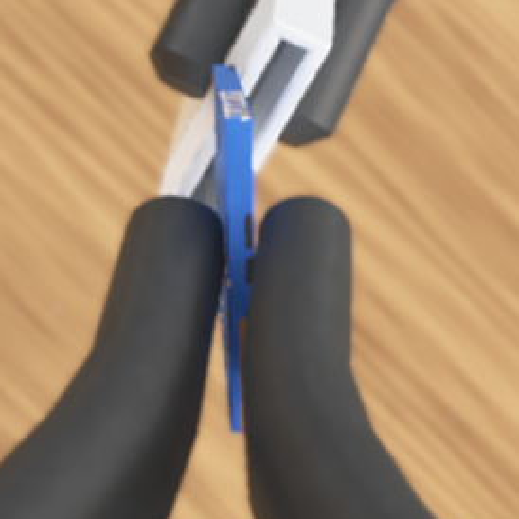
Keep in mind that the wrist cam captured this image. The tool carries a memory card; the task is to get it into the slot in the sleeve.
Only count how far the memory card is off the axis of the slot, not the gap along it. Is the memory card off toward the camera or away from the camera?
away from the camera

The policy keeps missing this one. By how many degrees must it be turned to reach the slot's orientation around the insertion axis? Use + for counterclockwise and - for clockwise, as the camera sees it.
-28°

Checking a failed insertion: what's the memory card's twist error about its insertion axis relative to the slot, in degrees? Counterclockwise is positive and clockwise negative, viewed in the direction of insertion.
28°

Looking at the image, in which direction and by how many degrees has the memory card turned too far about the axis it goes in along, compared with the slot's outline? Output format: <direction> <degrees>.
counterclockwise 28

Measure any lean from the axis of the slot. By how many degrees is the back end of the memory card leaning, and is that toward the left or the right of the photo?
4°, toward the right.

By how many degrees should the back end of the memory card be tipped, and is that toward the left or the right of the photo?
4°, toward the left.

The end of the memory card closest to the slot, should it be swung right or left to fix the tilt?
It should be swung right.

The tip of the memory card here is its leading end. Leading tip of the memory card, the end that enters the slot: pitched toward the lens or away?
Away

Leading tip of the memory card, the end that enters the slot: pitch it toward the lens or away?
Toward the lens
